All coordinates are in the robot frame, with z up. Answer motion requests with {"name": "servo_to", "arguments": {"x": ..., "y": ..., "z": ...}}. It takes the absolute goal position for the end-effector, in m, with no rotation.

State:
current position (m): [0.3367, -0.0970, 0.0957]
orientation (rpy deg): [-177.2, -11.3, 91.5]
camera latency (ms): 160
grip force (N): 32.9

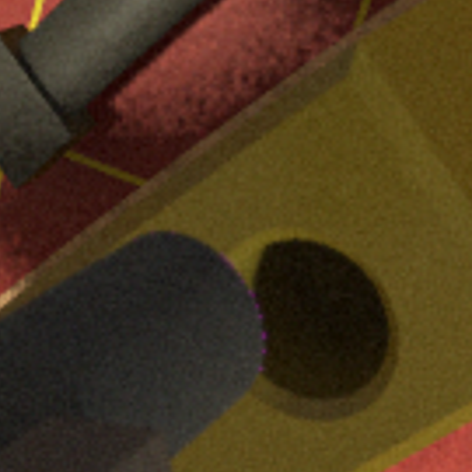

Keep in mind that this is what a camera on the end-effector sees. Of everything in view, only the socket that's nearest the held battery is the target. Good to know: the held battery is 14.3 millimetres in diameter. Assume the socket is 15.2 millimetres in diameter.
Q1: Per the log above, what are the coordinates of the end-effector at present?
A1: [0.3367, -0.0970, 0.0957]
